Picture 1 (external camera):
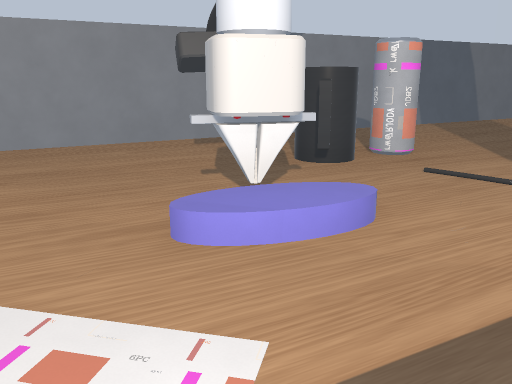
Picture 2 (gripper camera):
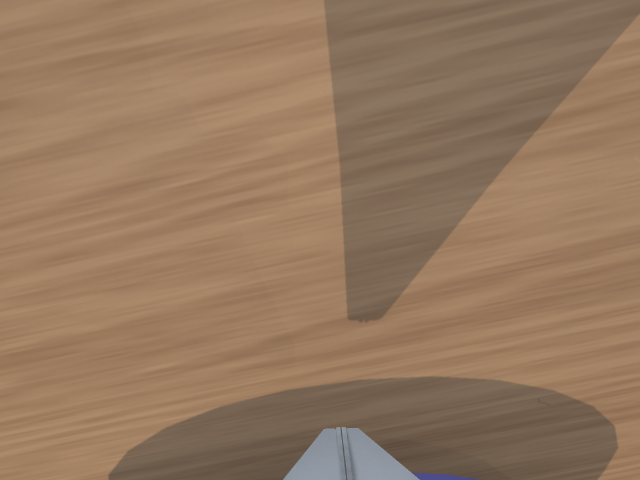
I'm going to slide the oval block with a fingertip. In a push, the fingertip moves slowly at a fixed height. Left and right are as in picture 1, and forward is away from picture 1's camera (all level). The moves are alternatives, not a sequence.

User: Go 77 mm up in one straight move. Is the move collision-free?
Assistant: Yes

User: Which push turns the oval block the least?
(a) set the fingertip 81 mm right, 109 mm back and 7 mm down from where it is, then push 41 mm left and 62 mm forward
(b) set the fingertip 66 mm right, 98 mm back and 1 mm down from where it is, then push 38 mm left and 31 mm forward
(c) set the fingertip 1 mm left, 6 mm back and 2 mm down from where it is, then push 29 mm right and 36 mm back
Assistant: (b)

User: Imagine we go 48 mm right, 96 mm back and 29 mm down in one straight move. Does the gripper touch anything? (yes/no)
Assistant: yes

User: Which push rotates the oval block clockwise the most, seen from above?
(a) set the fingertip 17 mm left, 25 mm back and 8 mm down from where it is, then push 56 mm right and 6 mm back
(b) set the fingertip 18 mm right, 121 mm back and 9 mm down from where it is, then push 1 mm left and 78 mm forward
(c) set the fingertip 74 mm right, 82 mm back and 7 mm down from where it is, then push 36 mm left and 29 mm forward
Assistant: (a)

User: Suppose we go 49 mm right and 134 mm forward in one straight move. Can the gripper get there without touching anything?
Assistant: No

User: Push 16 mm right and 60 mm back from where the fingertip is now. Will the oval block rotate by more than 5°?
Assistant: No.

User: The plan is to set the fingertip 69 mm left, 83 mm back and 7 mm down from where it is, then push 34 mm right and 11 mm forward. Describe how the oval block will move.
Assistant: It slides along with almost no turn.

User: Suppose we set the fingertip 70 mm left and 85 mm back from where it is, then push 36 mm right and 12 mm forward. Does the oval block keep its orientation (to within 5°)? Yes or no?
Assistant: Yes

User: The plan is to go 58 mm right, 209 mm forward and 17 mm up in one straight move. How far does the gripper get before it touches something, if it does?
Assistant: About 115 mm
